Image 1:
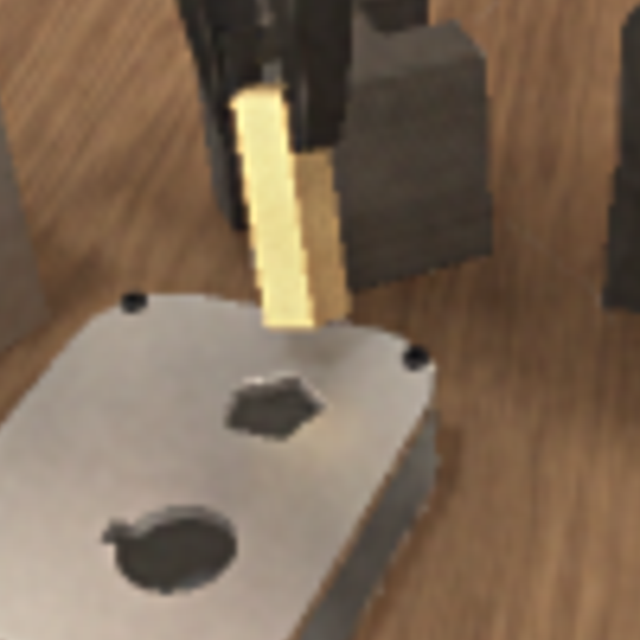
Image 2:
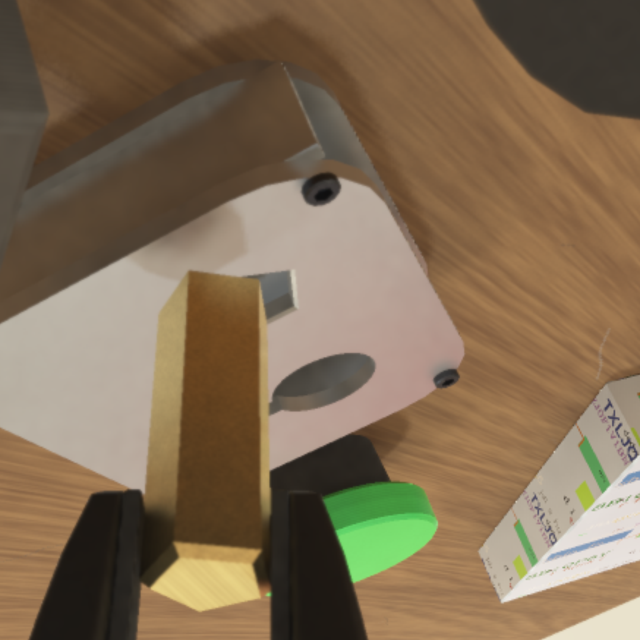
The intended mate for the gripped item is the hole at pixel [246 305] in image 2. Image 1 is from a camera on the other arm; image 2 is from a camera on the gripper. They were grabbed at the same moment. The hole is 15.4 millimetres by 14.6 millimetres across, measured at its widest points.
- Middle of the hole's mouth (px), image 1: x=273, y=405
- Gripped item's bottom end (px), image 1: x=306, y=321
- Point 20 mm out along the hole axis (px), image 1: x=257, y=300
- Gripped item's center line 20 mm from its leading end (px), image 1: x=289, y=196
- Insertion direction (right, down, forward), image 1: [0.01, 0.70, 0.72]
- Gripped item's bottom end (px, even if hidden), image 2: x=216, y=302
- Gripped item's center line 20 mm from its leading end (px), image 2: x=212, y=438
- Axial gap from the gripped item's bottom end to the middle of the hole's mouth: 0.0060 m
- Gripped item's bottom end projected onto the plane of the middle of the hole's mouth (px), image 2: x=202, y=262
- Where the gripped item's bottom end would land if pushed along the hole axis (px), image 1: x=310, y=351

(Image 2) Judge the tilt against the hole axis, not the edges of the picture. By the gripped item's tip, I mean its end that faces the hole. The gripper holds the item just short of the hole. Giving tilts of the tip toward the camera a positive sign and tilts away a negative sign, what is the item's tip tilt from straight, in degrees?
-15°

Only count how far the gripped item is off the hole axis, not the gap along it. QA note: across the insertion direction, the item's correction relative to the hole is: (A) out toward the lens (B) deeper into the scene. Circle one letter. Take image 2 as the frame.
B

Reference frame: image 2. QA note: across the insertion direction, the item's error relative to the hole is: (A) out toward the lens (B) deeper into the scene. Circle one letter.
A

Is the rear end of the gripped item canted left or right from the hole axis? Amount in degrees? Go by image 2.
15° left

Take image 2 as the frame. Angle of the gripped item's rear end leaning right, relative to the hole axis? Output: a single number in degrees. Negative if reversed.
-15

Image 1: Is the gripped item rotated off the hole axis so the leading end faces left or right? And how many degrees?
1° right

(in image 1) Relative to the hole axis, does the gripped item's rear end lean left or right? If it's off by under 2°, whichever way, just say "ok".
ok

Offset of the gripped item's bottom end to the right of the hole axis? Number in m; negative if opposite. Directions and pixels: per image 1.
0.0068

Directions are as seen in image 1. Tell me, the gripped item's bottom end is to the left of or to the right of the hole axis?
Right
